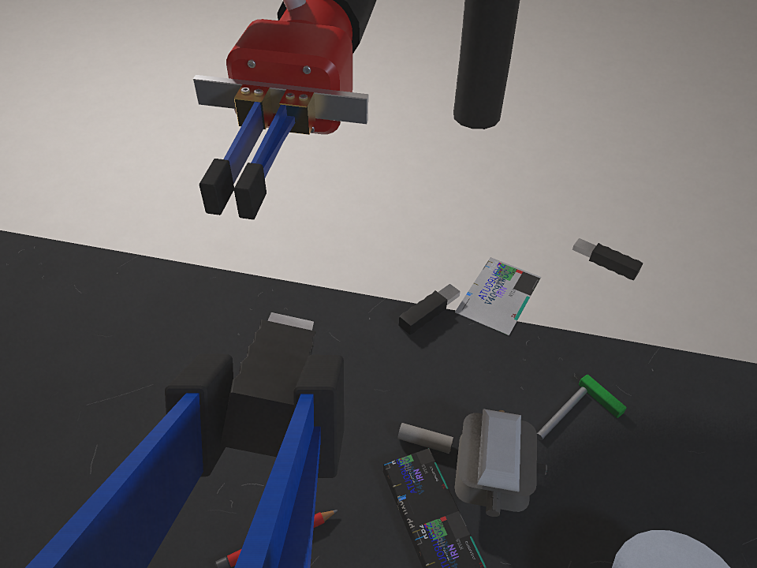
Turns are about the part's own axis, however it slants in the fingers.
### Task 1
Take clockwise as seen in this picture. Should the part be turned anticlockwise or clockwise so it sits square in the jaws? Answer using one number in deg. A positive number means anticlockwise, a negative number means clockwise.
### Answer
14
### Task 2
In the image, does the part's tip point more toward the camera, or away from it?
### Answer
away
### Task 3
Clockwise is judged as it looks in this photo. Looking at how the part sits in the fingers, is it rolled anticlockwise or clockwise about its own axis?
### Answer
clockwise
